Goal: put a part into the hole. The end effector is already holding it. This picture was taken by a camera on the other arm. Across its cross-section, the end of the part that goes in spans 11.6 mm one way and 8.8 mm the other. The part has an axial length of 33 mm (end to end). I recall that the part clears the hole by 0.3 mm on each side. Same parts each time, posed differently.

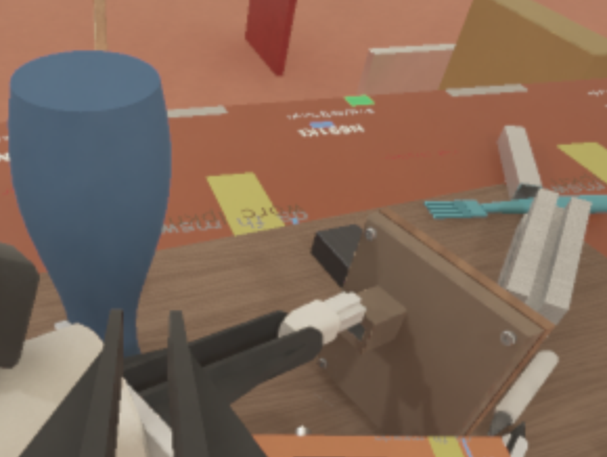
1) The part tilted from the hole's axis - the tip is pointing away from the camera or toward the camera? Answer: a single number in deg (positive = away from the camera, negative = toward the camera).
3
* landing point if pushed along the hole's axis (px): [362, 302]

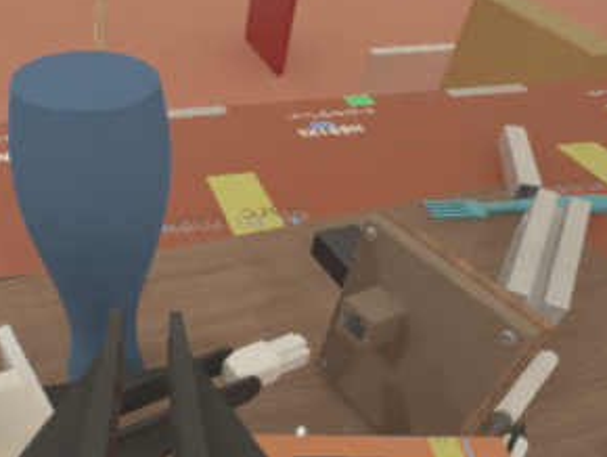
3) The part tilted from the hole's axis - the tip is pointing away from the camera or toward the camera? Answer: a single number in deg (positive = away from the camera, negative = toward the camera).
0
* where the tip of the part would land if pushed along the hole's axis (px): [353, 325]
